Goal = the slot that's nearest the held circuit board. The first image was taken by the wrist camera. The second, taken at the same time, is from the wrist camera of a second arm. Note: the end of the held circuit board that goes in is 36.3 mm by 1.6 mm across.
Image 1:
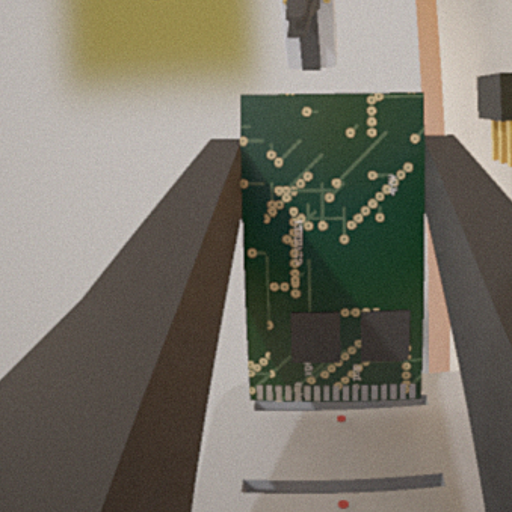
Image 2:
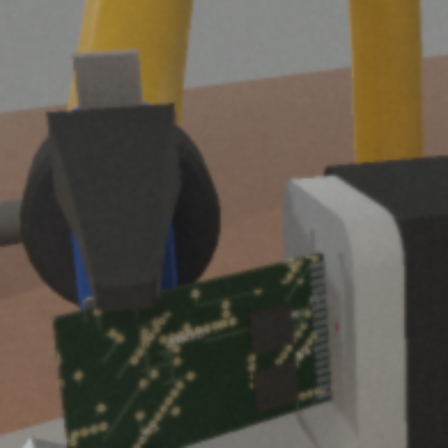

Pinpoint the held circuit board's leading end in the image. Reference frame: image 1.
(335, 400)

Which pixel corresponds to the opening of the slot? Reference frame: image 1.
(340, 404)

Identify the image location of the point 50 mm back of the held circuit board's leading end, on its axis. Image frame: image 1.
(333, 170)

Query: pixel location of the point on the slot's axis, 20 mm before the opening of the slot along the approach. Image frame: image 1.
(338, 336)

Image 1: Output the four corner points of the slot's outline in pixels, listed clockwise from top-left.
(254, 400), (426, 394), (428, 404), (253, 410)

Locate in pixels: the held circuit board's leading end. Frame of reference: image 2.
(326, 327)

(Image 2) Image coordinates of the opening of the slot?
(343, 332)

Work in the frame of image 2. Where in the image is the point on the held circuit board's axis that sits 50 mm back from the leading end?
(130, 382)

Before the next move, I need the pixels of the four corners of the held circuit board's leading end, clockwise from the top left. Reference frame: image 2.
(320, 252), (324, 253), (332, 400), (328, 398)

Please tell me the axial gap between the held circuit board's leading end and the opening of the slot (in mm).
3.5 mm

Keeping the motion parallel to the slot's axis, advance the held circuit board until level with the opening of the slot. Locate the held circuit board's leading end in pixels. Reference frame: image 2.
(340, 325)

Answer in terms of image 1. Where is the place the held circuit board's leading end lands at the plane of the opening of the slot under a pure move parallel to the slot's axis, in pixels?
(336, 411)

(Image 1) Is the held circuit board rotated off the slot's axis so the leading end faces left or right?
left

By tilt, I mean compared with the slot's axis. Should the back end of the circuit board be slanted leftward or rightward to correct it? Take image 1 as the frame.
It should be slanted leftward.

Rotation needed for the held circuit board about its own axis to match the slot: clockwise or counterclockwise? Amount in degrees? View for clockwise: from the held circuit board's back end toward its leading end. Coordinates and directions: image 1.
0°

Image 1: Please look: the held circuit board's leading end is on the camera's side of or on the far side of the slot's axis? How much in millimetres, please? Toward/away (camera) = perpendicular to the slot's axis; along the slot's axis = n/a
camera's side, 2.1 mm

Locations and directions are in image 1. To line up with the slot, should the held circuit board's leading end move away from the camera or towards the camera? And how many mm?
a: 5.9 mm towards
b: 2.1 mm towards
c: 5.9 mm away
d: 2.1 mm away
d

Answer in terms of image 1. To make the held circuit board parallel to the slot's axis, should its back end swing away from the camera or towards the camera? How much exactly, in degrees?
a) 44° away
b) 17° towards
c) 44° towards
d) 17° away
b

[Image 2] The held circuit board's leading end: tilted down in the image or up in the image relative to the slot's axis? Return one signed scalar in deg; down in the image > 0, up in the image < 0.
-7
